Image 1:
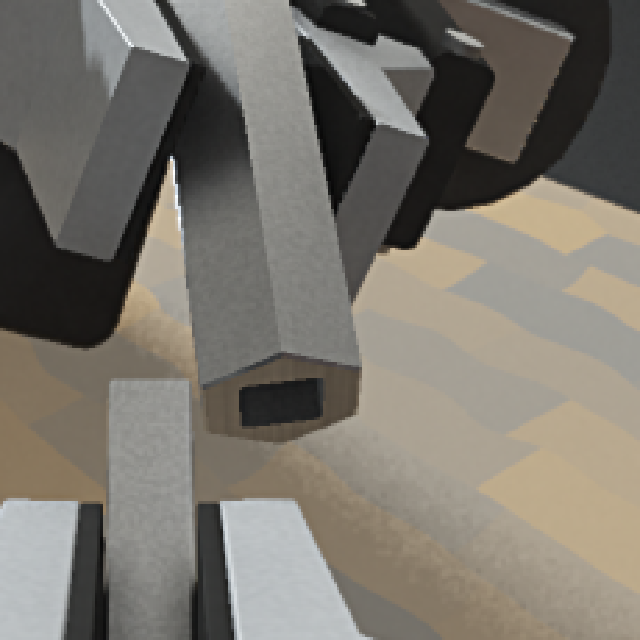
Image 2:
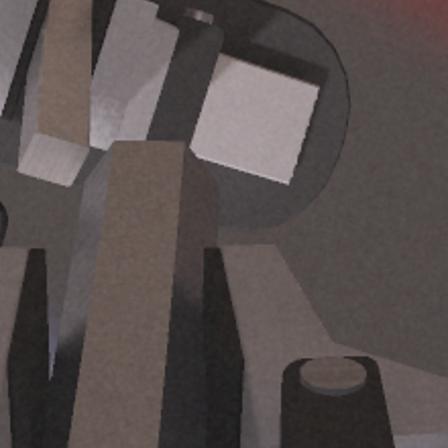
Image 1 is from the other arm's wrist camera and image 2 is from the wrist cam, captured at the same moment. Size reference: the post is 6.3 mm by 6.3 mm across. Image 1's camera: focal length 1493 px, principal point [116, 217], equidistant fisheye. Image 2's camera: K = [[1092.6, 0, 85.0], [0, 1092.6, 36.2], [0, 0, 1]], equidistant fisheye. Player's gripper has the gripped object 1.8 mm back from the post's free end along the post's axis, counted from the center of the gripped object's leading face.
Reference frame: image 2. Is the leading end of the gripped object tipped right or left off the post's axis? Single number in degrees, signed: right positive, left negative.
6
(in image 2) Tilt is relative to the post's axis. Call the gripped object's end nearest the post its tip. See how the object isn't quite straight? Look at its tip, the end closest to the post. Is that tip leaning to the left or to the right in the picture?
Right
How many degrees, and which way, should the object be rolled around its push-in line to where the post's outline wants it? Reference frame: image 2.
4° counterclockwise.
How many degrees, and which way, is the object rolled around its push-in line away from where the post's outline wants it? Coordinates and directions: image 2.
4° clockwise.
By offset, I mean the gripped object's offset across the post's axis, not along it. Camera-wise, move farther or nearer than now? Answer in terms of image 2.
Nearer
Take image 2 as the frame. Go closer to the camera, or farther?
Closer.
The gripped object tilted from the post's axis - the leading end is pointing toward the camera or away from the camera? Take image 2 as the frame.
toward
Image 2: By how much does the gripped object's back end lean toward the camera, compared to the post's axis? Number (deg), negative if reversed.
-2
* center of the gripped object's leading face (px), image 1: [281, 403]
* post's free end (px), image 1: [149, 403]
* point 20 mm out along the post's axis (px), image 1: [149, 209]
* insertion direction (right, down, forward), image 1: [-0.01, 0.75, -0.66]
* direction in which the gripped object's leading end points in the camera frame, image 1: [0.07, 0.79, -0.60]
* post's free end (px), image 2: [53, 160]
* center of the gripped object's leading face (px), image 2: [152, 181]
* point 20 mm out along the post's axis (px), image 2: [44, 301]
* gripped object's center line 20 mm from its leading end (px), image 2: [135, 328]
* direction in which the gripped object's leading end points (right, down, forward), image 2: [0.12, -0.62, 0.78]
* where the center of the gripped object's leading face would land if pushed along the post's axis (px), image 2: [151, 169]
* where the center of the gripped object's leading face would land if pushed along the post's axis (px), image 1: [283, 422]
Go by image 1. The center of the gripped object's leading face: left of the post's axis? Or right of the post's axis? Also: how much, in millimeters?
10 mm right
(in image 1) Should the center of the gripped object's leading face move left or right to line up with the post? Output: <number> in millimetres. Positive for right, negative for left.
-10
